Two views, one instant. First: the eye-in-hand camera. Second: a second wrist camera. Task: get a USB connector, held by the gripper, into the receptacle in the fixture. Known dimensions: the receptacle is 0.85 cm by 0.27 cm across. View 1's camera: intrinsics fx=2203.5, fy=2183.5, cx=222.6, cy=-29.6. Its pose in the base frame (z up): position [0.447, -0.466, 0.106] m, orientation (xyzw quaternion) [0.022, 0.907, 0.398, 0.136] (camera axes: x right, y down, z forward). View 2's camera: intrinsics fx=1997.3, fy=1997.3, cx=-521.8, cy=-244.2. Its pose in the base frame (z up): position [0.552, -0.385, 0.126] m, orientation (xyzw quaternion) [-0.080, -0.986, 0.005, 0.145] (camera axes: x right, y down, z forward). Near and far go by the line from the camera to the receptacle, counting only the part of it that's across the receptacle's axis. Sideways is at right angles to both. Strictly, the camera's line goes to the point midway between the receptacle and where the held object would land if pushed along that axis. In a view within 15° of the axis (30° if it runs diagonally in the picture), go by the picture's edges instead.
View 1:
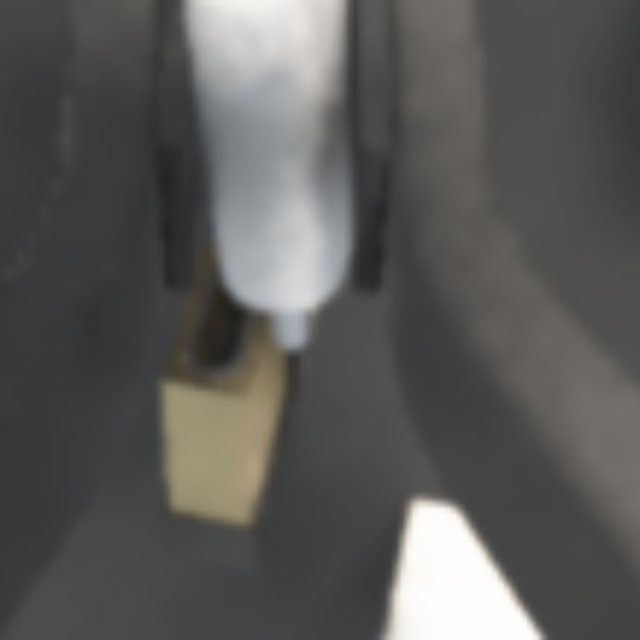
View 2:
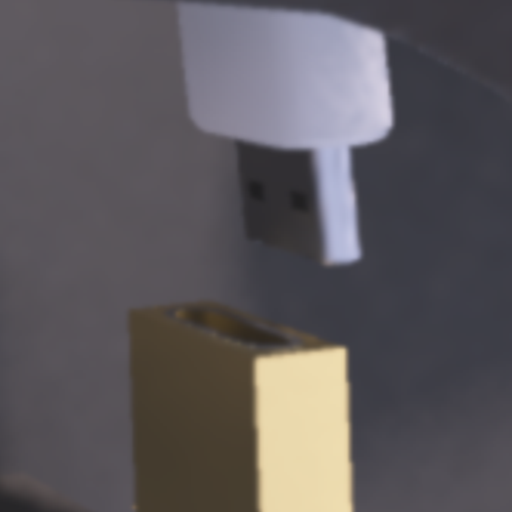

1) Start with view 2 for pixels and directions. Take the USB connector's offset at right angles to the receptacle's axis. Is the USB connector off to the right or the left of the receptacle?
It's off to the right.
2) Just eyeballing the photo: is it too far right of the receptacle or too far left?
It's too far right.
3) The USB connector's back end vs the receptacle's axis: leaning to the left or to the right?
left
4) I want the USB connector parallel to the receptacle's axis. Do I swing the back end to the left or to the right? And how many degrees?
4 degrees right
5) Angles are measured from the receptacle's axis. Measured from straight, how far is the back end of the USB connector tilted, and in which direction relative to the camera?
3°, toward the camera
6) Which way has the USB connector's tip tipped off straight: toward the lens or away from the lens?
Away from the lens, by 3°.
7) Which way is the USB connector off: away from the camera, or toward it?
away
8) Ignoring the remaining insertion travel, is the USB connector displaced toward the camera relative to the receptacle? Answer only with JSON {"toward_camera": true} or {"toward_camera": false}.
{"toward_camera": false}
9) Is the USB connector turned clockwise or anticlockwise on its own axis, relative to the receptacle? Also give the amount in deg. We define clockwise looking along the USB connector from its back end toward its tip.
1 degree anticlockwise
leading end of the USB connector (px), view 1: [300, 296]
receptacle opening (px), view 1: [225, 317]
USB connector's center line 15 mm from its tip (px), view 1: [284, 155]
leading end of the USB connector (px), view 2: [301, 249]
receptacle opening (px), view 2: [231, 327]
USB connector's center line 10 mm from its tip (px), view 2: [283, 77]
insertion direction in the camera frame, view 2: [0.03, 1.00, -0.03]
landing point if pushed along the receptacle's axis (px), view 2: [304, 318]
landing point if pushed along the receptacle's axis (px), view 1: [300, 329]
